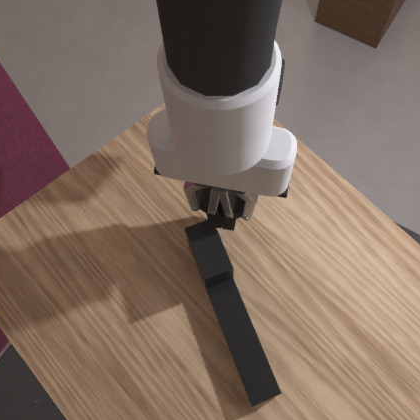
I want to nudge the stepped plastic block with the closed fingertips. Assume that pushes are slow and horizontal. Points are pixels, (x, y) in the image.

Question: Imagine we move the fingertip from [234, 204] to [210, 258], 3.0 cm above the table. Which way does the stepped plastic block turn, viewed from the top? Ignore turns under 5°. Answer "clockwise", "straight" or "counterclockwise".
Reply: counterclockwise
